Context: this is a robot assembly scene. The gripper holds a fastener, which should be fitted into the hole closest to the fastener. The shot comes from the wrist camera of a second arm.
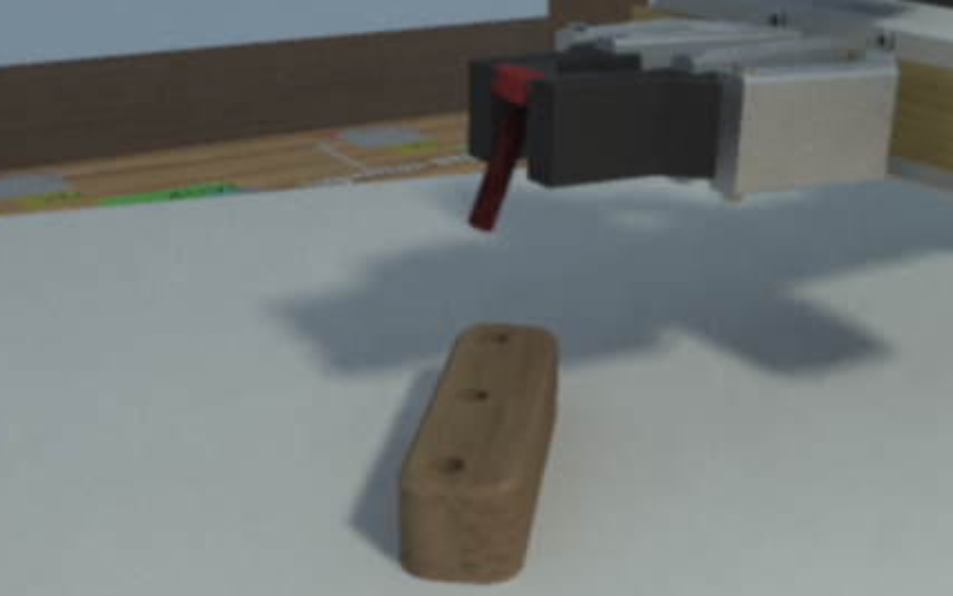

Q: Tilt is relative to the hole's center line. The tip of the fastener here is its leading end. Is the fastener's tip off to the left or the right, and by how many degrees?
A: The left, 18°
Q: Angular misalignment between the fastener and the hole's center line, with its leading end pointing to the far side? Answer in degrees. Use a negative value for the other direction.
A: 1
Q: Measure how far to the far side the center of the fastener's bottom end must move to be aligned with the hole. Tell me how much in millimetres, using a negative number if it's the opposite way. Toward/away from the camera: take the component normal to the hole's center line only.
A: -1
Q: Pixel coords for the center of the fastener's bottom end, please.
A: (480, 226)
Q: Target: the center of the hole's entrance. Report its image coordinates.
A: (471, 395)
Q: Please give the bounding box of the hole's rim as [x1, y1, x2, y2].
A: [455, 388, 488, 402]
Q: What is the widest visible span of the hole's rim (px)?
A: 32
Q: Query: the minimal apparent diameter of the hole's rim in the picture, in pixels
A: 14
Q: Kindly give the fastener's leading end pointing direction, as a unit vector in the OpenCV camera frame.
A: [-0.33, 0.87, 0.37]
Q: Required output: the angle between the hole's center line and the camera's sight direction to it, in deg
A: 65
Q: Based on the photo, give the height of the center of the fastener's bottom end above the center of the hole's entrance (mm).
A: 38
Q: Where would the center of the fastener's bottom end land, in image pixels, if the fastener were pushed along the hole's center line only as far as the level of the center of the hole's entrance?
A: (480, 393)
